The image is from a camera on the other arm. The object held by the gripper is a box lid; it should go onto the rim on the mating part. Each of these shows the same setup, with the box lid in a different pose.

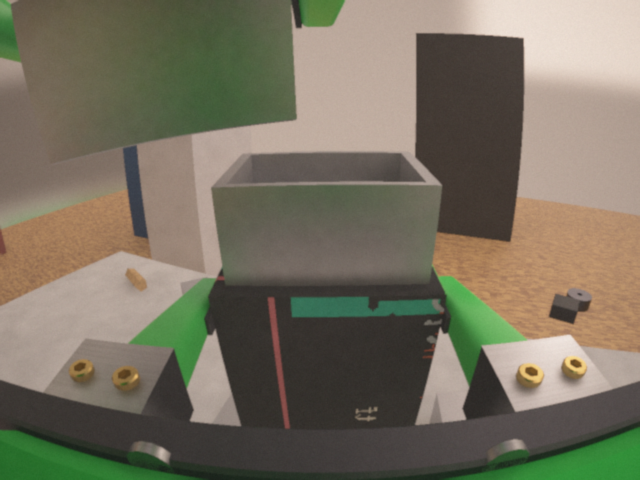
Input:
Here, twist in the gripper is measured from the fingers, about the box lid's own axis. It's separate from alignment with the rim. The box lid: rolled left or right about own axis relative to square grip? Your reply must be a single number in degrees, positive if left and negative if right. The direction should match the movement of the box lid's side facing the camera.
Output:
-13.0
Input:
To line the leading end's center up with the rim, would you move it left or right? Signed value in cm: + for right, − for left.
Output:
2.9
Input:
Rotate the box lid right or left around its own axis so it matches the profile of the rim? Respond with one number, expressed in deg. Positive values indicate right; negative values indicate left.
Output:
-13.0
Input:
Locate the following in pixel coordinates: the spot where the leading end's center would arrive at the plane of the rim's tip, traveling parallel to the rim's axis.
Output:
(183, 171)

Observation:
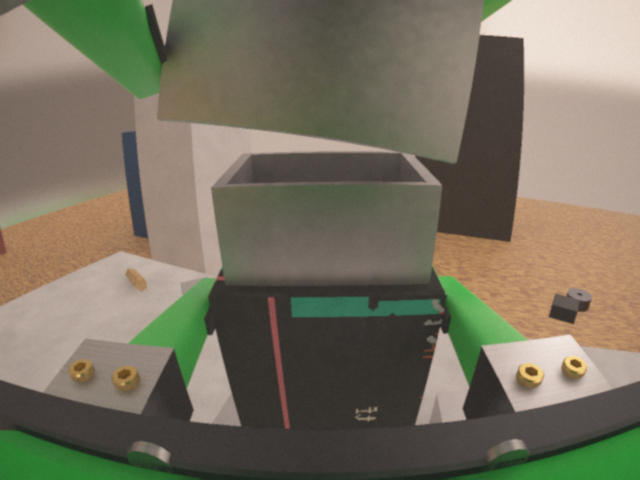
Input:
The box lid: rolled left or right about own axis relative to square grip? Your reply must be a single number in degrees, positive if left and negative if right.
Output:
20.8
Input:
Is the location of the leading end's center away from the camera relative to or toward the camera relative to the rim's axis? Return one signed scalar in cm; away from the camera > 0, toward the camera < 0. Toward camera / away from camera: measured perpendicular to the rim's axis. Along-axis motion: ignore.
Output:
-0.6
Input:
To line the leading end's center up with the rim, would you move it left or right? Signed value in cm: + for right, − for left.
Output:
0.3
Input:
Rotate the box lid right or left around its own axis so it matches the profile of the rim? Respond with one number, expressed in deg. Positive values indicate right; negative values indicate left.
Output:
0.6
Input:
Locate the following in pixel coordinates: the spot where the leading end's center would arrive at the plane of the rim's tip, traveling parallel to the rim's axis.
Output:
(310, 173)

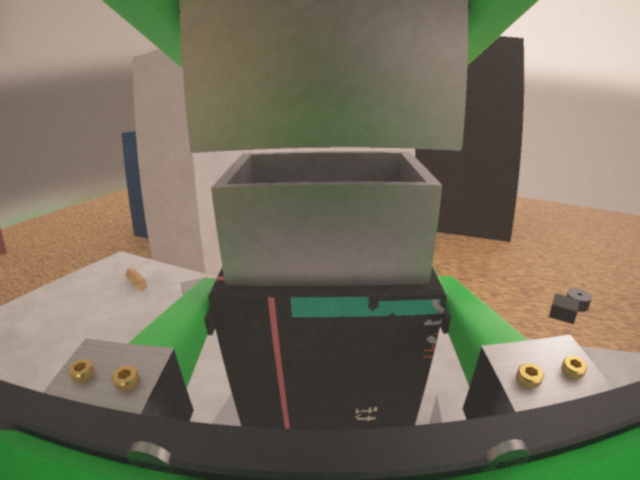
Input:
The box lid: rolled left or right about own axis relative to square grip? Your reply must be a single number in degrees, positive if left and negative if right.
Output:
0.0
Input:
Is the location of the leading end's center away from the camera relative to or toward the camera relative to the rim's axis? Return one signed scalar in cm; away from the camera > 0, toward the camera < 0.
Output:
0.0
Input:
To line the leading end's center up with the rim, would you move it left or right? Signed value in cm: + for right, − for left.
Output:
0.0
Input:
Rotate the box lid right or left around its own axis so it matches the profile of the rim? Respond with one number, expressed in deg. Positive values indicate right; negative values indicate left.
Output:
0.0
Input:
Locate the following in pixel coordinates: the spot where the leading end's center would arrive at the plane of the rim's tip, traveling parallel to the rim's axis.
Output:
(326, 164)

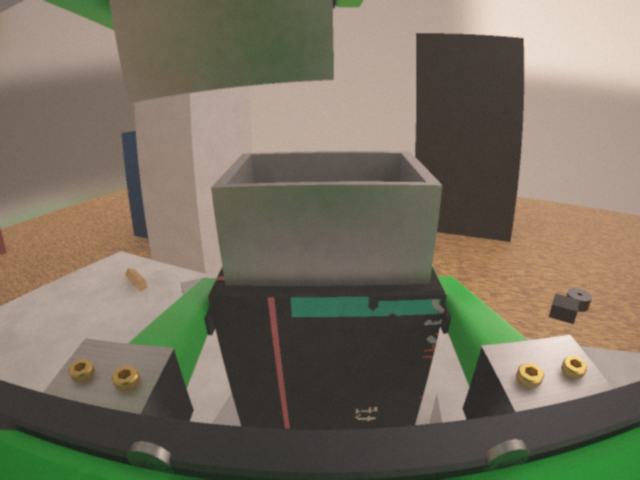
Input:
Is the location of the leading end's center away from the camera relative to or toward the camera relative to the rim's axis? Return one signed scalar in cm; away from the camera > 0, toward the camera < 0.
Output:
2.1
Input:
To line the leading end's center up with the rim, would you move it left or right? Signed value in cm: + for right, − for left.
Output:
1.8
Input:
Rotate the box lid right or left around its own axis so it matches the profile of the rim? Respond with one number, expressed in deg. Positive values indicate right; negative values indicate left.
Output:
-5.2
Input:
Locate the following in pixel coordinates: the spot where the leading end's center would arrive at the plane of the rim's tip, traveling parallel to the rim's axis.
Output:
(240, 149)

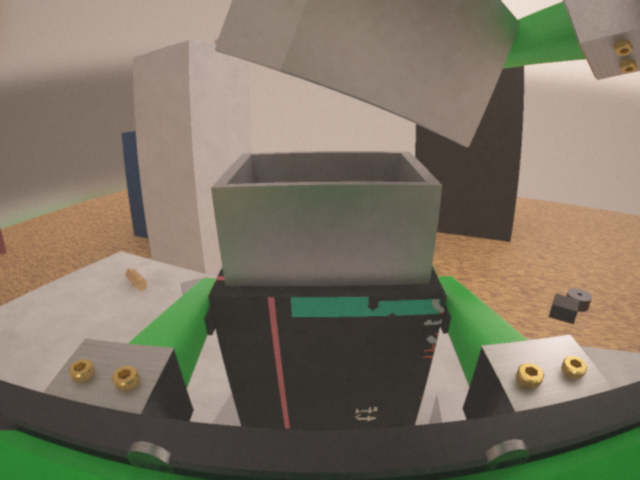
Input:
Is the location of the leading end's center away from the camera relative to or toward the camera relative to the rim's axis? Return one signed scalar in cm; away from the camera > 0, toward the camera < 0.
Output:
-0.1
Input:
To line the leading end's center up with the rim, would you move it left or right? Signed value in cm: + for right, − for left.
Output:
-0.4
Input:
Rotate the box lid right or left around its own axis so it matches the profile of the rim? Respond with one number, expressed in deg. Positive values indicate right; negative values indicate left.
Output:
-33.3
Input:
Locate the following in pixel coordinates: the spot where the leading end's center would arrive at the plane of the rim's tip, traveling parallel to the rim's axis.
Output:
(345, 166)

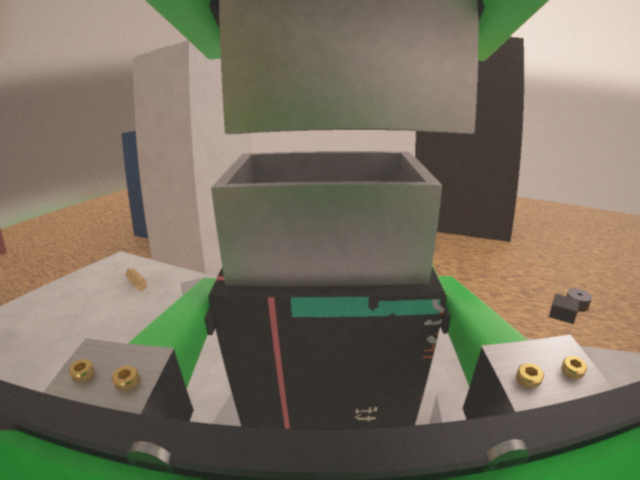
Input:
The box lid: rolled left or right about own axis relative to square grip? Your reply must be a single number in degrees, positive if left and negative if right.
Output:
-7.1
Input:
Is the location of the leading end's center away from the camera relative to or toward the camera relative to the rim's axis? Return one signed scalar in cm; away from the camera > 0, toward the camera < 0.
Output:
0.5
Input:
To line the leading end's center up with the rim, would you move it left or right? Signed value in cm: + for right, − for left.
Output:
-0.4
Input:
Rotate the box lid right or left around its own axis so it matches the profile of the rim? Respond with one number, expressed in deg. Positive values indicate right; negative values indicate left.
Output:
-4.6
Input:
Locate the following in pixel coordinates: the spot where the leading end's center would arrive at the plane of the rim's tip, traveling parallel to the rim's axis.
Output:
(344, 158)

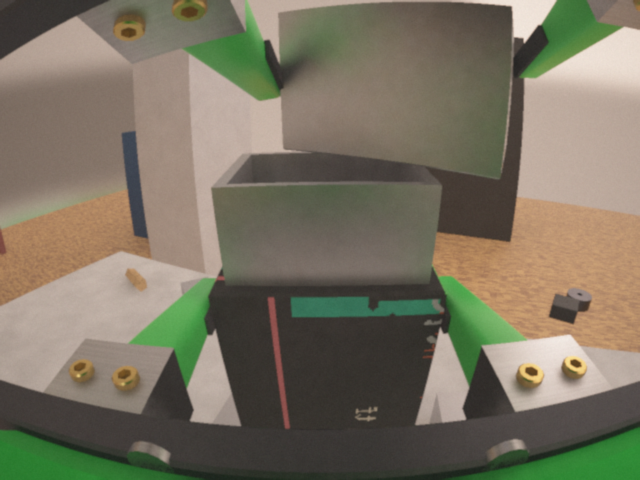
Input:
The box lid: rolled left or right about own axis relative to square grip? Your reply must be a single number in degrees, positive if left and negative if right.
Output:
28.6
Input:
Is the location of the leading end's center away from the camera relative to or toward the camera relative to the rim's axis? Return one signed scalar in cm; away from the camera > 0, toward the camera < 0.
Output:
1.0
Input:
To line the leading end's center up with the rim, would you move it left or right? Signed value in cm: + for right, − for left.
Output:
-1.6
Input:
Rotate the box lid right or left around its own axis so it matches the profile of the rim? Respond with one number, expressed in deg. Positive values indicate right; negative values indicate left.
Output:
28.9
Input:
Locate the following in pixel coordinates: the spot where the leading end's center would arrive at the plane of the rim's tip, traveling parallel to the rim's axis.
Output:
(404, 156)

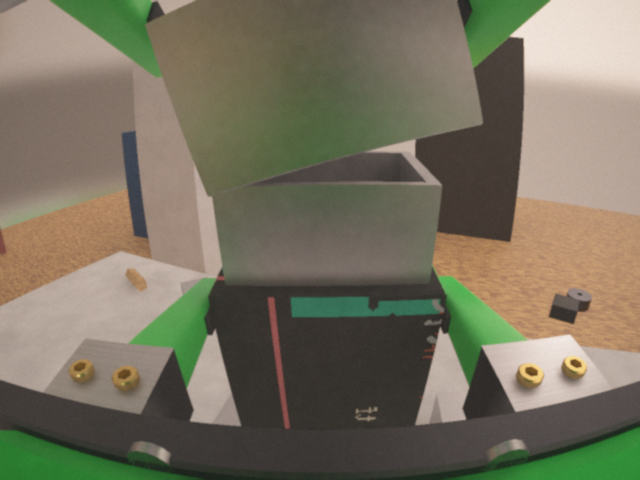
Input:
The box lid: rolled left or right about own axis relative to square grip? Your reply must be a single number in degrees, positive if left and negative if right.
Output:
0.0
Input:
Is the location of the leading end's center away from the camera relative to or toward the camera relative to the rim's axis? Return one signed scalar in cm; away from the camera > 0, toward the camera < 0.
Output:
-0.3
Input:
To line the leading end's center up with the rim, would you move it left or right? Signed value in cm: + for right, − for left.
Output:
-0.3
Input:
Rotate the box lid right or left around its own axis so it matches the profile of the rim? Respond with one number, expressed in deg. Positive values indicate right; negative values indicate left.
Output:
0.0
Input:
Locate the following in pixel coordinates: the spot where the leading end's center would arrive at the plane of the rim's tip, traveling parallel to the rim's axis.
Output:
(340, 169)
